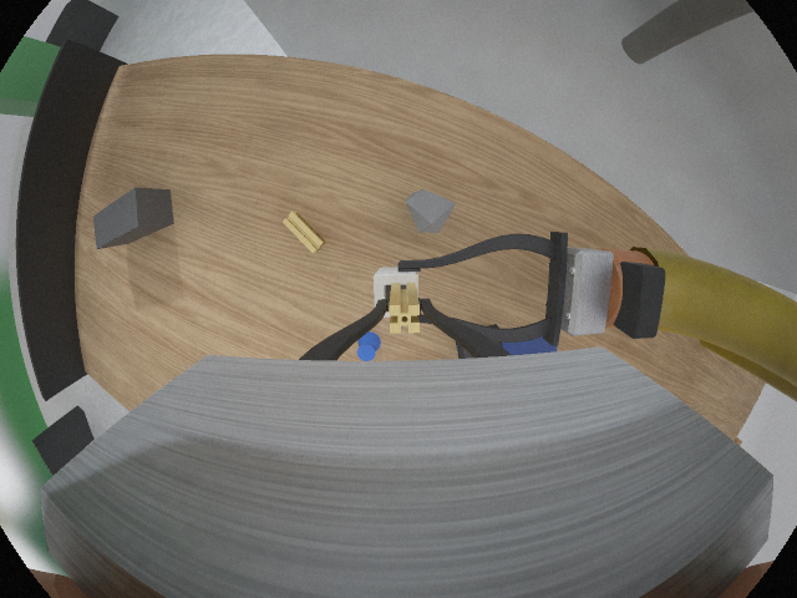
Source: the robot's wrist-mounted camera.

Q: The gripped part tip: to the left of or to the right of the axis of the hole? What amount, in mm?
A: 5 mm right

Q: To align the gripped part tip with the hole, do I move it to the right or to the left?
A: Left

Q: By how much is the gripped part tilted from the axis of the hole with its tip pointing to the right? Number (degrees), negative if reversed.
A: 0

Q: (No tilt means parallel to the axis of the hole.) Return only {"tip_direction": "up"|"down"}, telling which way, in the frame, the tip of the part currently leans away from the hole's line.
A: {"tip_direction": "up"}

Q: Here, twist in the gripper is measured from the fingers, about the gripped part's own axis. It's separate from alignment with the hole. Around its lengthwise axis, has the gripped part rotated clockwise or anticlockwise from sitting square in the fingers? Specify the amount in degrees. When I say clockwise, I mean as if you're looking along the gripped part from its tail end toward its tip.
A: 0°

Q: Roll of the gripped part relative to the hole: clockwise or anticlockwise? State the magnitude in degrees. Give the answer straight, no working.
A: 0°

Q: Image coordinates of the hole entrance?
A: [396, 296]

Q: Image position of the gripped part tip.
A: [403, 293]

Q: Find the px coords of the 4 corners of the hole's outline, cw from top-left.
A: [384, 285], [407, 284], [408, 307], [384, 307]

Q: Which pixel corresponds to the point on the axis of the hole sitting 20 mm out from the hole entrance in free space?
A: [395, 303]

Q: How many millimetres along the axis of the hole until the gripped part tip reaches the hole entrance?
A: Unclear from nearly end-on: probably 0 to 9 mm. A look from the side would settle it.

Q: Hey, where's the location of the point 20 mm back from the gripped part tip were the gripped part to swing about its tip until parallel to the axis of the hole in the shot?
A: [403, 300]

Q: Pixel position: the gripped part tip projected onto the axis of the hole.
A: [396, 296]

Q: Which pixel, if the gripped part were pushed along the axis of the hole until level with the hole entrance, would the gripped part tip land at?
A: [403, 293]
